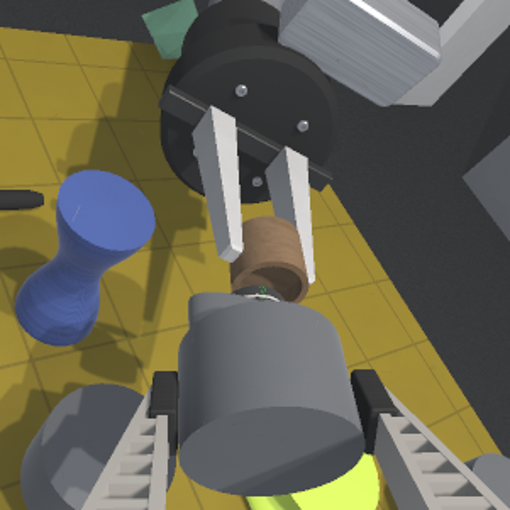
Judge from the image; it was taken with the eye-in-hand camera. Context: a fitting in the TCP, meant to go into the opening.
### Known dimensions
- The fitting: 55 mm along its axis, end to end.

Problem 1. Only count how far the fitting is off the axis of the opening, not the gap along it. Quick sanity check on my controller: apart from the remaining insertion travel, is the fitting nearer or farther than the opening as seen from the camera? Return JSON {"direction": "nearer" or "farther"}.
{"direction": "nearer"}
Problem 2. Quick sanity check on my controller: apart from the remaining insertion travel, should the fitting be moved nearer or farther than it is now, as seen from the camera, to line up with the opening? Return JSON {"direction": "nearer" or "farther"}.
{"direction": "farther"}
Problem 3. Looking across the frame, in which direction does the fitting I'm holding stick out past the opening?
To the left.
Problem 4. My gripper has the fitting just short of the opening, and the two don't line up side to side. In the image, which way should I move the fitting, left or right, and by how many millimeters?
Right, 7 mm
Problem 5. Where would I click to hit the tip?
[252, 307]
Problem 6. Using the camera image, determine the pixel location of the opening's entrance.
[270, 289]
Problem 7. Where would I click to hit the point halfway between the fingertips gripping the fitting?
[263, 391]
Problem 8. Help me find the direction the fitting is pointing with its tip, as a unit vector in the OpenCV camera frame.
[-0.02, -0.74, 0.68]
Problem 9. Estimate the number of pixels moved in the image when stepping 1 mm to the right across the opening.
2.8
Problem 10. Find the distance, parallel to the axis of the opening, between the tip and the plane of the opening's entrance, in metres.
0.011 m
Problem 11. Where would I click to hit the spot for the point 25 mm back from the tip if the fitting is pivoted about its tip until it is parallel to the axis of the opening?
[259, 367]
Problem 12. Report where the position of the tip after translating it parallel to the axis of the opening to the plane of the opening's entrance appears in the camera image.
[250, 284]
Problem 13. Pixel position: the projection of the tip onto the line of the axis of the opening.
[273, 312]
